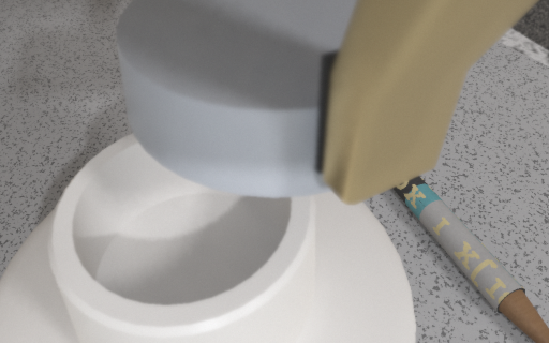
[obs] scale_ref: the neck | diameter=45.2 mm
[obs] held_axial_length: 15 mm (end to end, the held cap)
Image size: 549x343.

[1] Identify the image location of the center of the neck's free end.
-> (182, 202)
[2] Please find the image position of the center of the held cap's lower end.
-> (272, 92)
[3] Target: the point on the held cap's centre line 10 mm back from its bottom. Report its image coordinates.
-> (272, 41)
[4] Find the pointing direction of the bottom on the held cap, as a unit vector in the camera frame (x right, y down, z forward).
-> [0.02, 0.88, 0.48]
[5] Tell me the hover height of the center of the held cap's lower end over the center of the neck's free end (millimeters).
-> 15
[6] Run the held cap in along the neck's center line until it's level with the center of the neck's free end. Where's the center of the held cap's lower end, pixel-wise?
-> (275, 155)
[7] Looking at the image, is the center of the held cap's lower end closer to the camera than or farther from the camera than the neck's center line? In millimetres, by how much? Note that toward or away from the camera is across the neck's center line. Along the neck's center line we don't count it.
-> 9 mm farther
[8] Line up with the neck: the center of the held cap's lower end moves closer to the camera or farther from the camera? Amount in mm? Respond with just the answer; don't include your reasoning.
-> 9 mm closer
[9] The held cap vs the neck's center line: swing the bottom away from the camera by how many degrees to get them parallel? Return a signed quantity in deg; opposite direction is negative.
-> 3
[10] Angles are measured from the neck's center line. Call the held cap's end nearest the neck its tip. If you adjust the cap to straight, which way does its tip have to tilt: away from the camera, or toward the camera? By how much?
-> Away from the camera, 3 degrees
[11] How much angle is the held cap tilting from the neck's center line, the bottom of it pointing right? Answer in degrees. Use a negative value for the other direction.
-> -3
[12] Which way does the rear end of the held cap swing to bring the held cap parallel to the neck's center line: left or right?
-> Left
